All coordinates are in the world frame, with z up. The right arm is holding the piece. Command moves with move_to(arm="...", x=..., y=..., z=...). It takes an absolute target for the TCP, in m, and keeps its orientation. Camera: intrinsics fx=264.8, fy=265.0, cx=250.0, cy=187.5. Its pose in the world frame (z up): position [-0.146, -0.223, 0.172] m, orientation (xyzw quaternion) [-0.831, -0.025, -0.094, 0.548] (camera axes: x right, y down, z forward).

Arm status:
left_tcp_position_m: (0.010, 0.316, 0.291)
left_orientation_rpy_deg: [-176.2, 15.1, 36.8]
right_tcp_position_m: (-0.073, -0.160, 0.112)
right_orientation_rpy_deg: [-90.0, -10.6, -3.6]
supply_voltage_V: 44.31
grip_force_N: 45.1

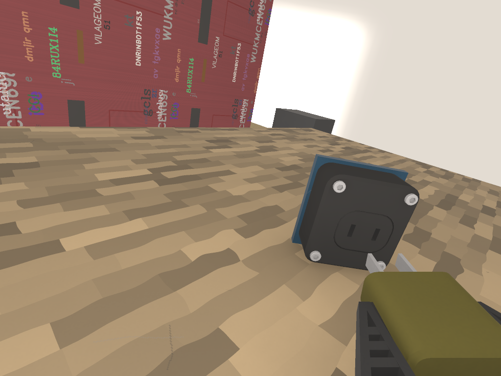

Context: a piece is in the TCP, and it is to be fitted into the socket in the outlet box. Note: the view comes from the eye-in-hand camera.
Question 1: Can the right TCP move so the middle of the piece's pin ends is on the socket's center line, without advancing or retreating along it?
move_to(arm="right", x=-0.073, y=-0.160, z=0.112)

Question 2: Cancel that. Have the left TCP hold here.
move_to(arm="left", x=0.010, y=0.316, z=0.291)
